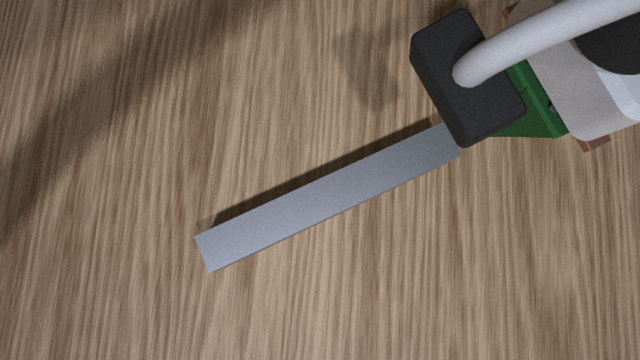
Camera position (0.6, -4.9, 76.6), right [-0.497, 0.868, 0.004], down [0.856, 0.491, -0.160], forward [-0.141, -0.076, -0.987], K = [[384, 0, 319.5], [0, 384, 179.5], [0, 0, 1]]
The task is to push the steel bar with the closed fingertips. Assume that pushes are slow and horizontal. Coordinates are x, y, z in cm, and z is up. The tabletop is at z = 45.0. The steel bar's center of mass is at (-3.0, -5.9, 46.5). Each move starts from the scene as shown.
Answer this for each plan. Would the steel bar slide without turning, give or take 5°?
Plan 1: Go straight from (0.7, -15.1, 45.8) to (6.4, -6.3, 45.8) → No
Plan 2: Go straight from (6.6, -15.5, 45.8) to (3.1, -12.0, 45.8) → Yes
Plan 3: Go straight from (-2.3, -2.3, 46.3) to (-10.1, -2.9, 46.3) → No
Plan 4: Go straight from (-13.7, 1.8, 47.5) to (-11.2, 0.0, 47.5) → Yes
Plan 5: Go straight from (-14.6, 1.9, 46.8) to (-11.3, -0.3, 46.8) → Yes
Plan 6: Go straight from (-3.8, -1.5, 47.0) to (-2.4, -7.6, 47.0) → Yes
